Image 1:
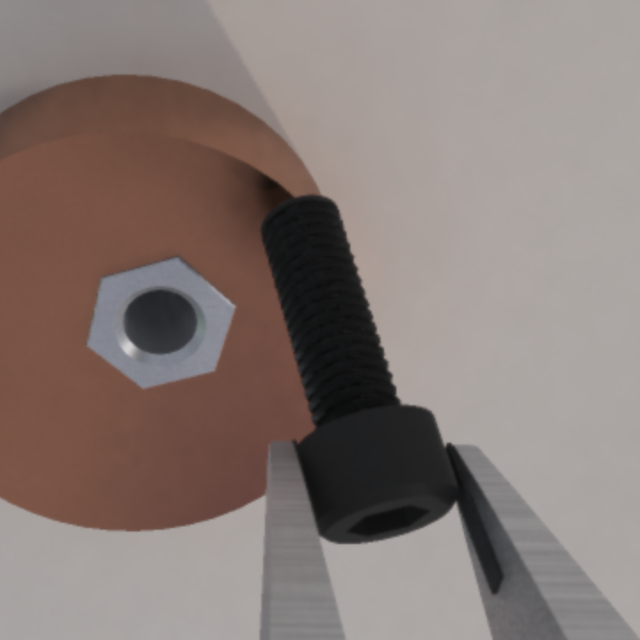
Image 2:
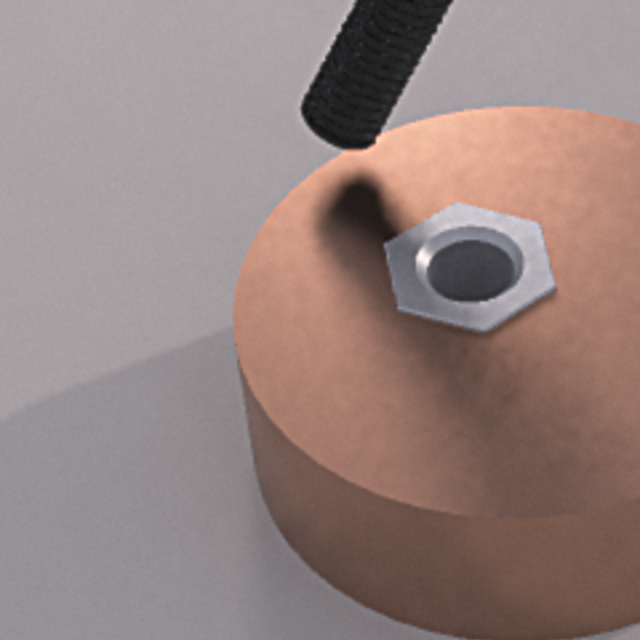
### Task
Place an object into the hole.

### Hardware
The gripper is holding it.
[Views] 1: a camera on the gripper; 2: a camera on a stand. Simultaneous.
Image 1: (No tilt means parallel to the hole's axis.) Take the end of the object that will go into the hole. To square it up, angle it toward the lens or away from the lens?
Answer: Away from the lens
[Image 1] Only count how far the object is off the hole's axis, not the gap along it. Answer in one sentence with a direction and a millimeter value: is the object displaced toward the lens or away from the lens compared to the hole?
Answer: It is displaced 24.4 mm toward the lens.
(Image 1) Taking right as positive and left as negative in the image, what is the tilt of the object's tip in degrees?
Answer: -6.4°
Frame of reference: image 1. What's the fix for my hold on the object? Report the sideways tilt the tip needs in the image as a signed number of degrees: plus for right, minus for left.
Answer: 6.4°
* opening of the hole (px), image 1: (160, 327)
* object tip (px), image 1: (298, 220)
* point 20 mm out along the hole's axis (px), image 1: (160, 378)
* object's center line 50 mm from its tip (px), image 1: (367, 451)
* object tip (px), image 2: (337, 124)
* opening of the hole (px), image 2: (470, 264)
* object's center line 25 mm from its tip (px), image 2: (390, 25)
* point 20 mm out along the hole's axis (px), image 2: (464, 186)
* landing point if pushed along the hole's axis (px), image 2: (340, 153)
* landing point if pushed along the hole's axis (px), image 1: (294, 204)
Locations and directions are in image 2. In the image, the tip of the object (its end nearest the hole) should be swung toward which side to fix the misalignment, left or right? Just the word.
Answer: right
